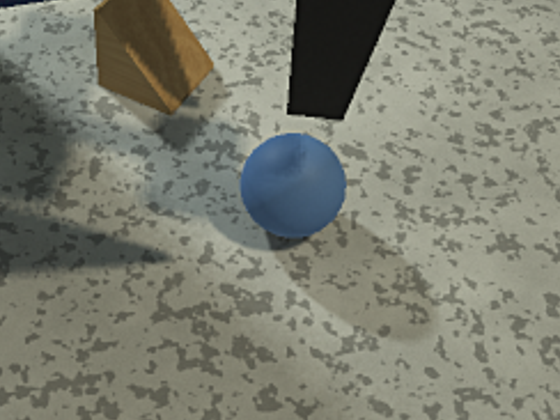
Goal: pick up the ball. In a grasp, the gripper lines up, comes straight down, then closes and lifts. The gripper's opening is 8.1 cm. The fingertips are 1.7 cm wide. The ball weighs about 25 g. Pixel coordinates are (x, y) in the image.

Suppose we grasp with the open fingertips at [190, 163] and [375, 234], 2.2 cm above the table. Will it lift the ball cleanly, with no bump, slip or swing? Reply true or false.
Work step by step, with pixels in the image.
Way in: clear.
The fingers overlap it by 2.1 cm from their tips.
Width at the pads: 4.3 cm
Once gripped, the pads press on it head-on.
Weight: about 25 g
Center of mass: [292, 185], 1.0 cm horizontally from the middle of where it's gripped
The pads can hold that.
Answer: true
